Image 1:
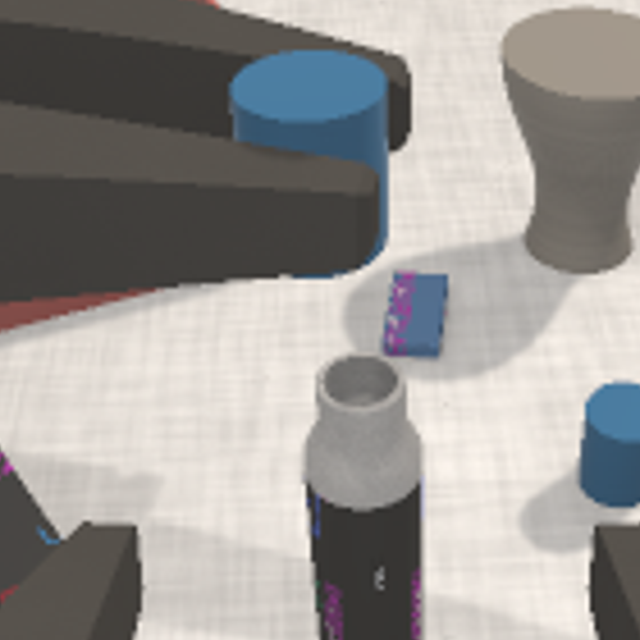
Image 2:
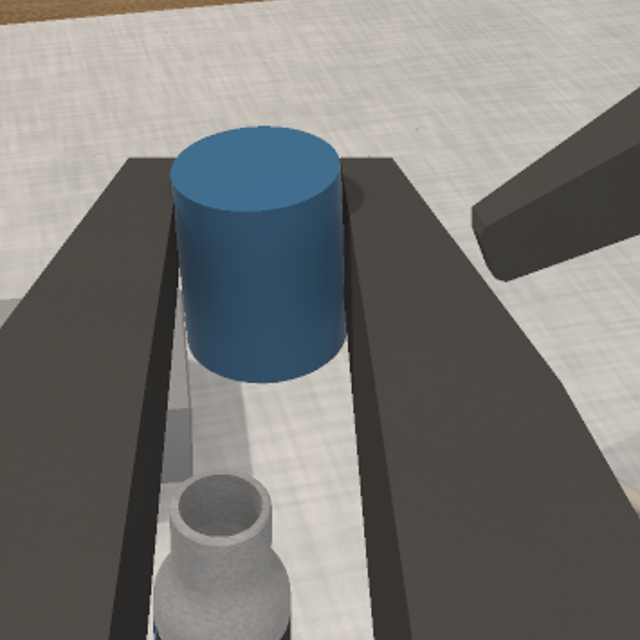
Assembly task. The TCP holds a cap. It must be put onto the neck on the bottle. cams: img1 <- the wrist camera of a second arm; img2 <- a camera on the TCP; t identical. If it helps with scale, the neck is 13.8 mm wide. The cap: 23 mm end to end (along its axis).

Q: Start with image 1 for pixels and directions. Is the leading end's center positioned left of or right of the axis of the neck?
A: Left
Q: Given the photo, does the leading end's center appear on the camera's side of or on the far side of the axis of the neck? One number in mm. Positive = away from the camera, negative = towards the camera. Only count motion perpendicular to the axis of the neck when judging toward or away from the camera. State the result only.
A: -5
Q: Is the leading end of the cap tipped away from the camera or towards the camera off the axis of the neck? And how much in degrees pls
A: Towards, 3°
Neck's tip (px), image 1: [360, 380]
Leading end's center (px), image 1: [314, 238]
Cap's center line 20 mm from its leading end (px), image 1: [309, 107]
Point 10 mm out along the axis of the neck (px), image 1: [358, 331]
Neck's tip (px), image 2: [220, 504]
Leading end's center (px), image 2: [267, 332]
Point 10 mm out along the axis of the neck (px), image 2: [219, 446]
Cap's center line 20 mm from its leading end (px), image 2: [257, 190]
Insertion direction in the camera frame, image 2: [0.00, 0.92, 0.39]
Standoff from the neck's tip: 31 mm
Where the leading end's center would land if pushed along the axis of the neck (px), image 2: [266, 527]
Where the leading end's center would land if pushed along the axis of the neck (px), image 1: [325, 405]
